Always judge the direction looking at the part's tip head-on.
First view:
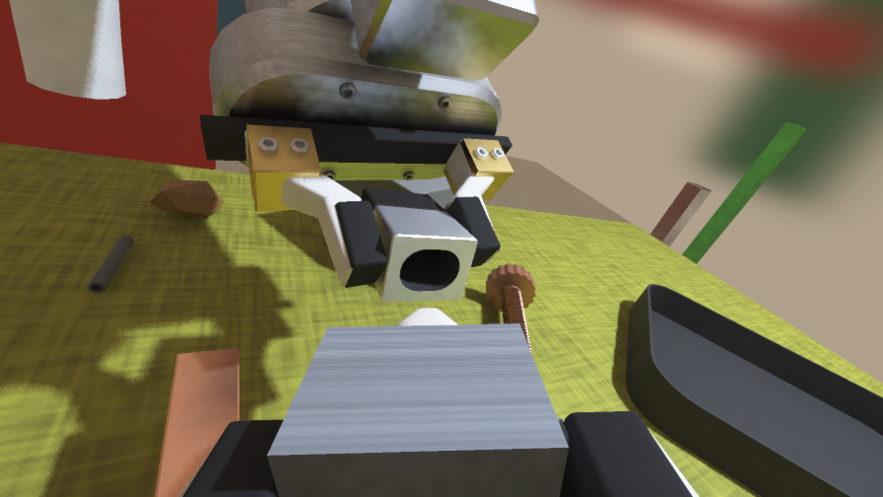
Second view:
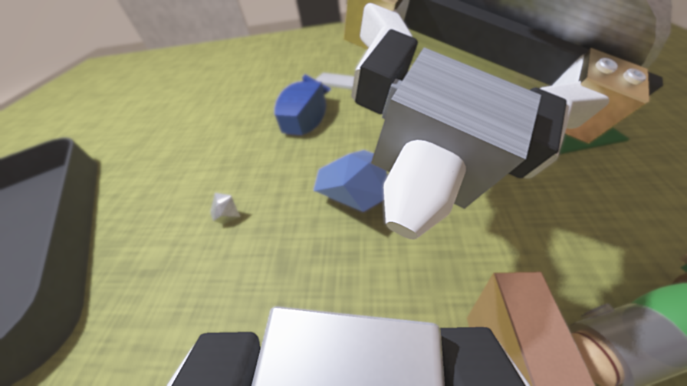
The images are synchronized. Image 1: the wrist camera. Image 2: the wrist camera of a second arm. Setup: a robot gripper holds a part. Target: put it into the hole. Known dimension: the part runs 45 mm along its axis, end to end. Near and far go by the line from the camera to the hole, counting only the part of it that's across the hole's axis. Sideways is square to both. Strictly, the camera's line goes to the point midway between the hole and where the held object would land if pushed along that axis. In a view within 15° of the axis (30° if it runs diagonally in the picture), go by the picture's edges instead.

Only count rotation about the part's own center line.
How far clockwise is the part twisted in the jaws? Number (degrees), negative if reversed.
0
